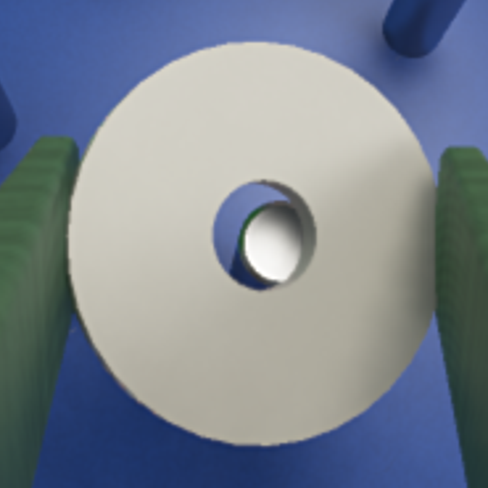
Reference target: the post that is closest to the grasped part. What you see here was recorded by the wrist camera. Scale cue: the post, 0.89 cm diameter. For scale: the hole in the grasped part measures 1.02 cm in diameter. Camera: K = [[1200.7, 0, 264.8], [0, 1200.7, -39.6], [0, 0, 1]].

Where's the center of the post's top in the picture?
(281,242)

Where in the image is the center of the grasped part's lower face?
(253,237)

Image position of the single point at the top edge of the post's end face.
(281,205)

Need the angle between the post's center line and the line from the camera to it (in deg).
10.1

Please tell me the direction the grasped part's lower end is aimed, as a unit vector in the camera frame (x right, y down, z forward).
[-0.29, 0.26, 0.92]

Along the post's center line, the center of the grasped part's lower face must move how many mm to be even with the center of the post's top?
Hard to tell when looking along the axis: about 0 to 10 mm. A side view would settle it.

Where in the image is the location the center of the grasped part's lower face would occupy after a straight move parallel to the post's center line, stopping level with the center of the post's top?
(249,249)

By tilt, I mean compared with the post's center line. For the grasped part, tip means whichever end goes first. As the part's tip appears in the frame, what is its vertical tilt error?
Tip tilted up

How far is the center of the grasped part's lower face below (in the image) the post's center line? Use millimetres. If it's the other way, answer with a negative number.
0.7

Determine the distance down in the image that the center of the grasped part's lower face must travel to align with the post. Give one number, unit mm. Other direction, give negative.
-0.7

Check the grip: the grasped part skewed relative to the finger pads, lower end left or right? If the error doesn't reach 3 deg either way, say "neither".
Left

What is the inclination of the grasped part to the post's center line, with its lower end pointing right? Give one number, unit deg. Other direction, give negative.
-13.0

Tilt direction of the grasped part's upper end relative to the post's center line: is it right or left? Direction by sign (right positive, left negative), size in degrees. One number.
13.0
